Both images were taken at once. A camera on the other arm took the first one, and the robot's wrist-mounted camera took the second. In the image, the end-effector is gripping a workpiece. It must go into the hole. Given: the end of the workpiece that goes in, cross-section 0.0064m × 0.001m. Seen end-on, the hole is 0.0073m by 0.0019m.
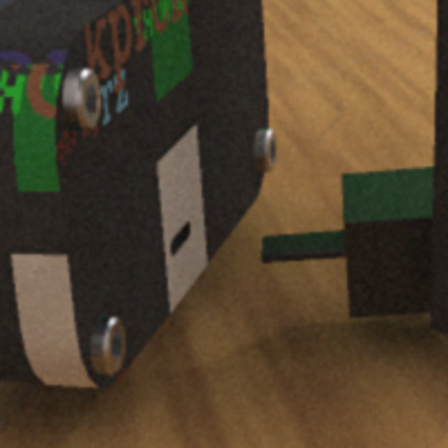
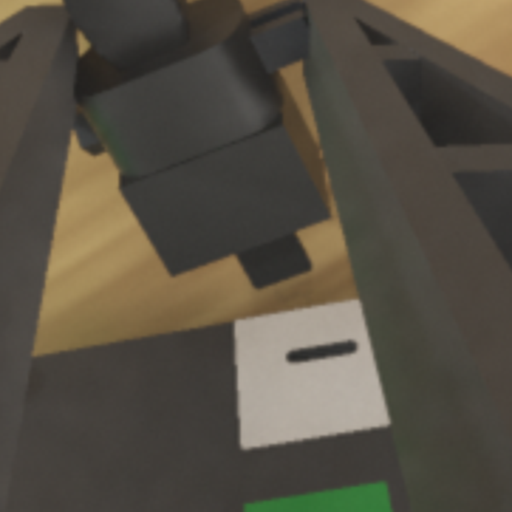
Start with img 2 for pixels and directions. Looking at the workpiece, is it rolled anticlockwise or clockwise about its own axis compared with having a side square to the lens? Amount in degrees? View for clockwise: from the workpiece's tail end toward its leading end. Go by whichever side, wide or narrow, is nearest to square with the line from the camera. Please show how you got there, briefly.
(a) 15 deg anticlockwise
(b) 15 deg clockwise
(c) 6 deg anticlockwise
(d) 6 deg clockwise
Across its leading end, its midline runs from (254, 288) to (313, 266)
Square to the camera, that would run from (255, 293) to (312, 260)
So it's rolled about 15° clockwise
Answer: b

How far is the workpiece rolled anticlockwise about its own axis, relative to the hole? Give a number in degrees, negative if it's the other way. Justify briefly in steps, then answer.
Across its leading end, its midline runs from (254, 288) to (313, 266)
Matched to the hole, that would run from (254, 288) to (313, 266)
So it's rolled about 0°
Answer: 0

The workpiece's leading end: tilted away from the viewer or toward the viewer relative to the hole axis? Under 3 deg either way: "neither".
neither

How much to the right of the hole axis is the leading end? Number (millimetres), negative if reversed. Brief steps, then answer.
Leading end at (283, 277), hole at (321, 351)
Gap along the axis ≈ 8.3 mm
Pushed straight in, it lands at (299, 342)
Its miss has a component of 19.5 px to the left
Scale that way ≈ 10.01 px/mm
Offset = 19.5 / 10.01 = 1.9 mm
Answer: -1.9

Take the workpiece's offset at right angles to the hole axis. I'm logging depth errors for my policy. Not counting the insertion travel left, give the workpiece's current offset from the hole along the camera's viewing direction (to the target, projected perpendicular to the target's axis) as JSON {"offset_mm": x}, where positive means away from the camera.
{"offset_mm": 2.0}

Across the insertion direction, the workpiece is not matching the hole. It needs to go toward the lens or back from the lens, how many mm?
Toward the lens, 2.0 mm.

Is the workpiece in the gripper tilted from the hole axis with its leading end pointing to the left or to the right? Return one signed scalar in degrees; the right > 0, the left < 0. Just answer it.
13

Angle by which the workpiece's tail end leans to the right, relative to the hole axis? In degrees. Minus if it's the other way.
-13
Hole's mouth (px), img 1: (180, 238)
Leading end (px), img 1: (262, 249)
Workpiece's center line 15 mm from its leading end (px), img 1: (406, 239)
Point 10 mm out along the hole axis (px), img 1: (271, 240)
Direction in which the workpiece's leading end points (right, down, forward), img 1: [-0.97, 0.06, 0.23]
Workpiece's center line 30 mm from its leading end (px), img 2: (151, 37)
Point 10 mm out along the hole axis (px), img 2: (303, 272)
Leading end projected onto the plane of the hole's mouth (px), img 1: (187, 247)
